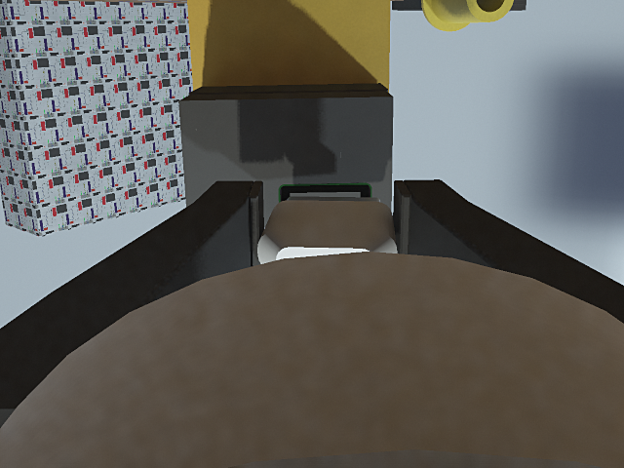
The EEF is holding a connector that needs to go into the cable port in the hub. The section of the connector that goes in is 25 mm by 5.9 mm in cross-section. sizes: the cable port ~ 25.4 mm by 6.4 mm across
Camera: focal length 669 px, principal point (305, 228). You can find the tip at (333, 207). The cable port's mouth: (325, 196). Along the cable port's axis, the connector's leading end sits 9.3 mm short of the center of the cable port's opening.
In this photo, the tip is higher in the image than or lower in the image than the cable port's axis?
lower

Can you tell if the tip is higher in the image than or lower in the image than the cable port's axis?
lower

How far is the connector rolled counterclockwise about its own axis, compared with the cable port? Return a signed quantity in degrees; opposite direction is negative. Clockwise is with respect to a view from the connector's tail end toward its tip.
-1

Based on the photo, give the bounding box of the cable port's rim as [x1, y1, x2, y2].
[279, 184, 370, 207]

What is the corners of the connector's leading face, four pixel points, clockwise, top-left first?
(287, 196), (380, 197), (380, 218), (287, 216)

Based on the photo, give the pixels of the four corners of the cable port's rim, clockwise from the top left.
(279, 185), (370, 184), (370, 206), (280, 207)

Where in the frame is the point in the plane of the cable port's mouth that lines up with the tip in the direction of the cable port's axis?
(332, 198)

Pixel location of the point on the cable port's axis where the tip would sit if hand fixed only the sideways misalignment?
(325, 204)

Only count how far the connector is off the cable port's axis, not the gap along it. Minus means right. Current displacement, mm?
-2.1 mm

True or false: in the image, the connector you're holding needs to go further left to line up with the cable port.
True

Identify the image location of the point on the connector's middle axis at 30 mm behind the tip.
(327, 246)

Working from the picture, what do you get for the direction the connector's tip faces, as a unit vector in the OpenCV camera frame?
[0.08, -0.32, 0.94]
